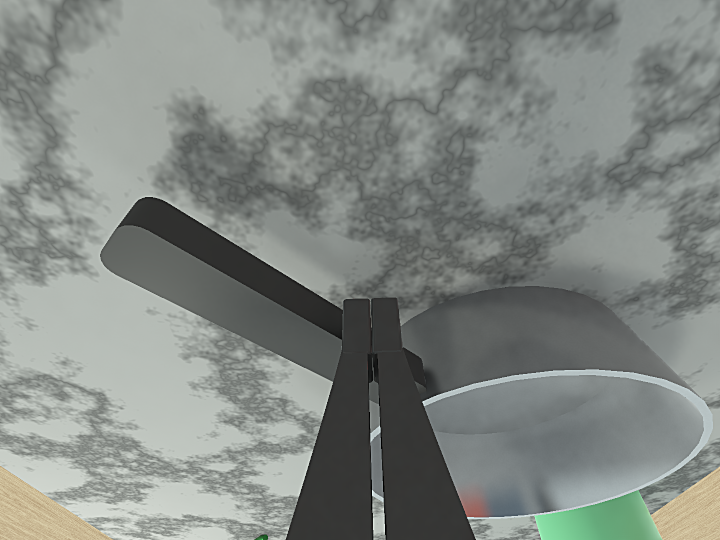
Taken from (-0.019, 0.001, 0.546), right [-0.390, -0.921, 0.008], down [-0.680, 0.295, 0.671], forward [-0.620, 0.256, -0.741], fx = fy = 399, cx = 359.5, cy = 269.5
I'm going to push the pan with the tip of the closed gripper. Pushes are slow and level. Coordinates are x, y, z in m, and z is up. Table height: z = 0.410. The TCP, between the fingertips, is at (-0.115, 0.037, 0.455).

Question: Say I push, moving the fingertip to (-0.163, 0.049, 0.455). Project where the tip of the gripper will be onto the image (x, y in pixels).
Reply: (384, 390)

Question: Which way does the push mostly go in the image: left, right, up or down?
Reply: down

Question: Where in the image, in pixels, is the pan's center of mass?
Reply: (493, 397)

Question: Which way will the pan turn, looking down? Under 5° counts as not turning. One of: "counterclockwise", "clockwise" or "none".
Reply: counterclockwise
